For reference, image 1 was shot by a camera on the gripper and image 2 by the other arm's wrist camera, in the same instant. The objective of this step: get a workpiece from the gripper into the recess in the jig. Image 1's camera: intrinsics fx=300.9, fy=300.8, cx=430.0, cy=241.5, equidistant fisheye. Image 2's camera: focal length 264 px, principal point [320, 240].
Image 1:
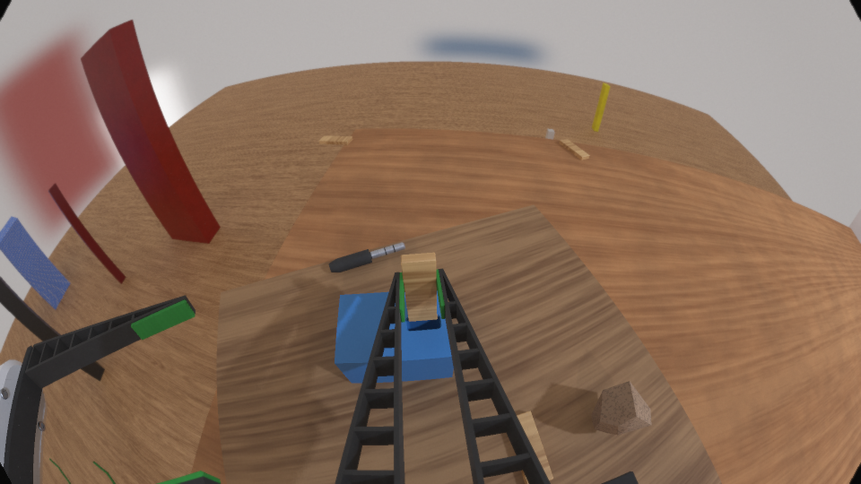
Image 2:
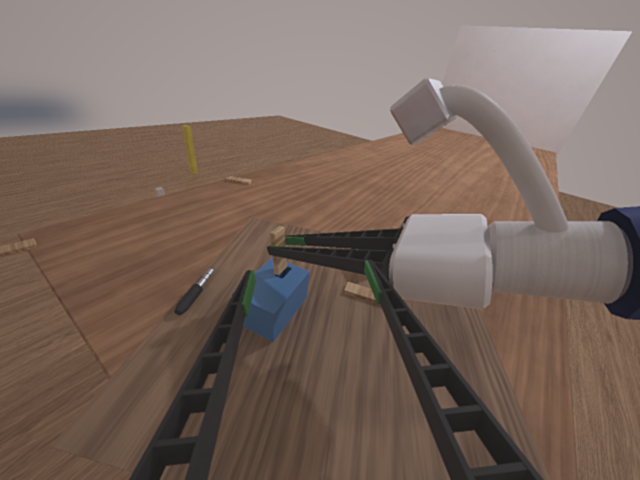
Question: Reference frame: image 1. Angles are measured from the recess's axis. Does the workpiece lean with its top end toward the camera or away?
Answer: away

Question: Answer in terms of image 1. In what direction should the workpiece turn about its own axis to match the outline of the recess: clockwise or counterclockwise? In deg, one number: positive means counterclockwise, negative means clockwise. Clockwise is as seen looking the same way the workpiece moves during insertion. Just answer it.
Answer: 0

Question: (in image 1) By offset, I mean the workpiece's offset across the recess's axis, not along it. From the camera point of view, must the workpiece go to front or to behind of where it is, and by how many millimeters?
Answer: To front, 3.5 mm

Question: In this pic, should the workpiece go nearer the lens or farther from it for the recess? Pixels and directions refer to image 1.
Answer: Nearer

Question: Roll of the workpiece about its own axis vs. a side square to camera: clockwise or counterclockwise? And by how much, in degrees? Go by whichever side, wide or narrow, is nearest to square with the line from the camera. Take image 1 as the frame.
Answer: 0°

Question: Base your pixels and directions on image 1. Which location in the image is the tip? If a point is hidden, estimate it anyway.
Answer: [422, 317]

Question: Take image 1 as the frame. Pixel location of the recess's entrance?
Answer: [423, 322]

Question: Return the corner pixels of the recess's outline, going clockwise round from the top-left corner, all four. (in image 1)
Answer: [406, 317], [439, 315], [440, 327], [407, 330]

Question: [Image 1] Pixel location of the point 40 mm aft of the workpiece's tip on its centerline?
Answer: [418, 268]

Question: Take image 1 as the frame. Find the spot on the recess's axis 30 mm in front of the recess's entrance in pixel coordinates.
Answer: [420, 294]

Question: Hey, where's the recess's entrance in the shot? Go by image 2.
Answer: [283, 271]

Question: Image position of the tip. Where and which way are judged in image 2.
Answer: [280, 270]

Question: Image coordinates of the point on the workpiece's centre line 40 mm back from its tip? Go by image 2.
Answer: [277, 236]

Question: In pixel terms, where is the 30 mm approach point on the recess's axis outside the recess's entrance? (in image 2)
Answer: [284, 248]

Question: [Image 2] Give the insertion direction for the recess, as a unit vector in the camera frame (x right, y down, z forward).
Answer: [-0.11, 0.83, 0.55]

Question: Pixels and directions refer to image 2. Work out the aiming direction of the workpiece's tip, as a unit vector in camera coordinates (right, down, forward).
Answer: [-0.01, 0.86, 0.51]

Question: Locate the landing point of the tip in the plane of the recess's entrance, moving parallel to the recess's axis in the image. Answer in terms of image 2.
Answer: [280, 270]

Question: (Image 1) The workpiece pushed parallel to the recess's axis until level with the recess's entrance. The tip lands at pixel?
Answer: [422, 317]
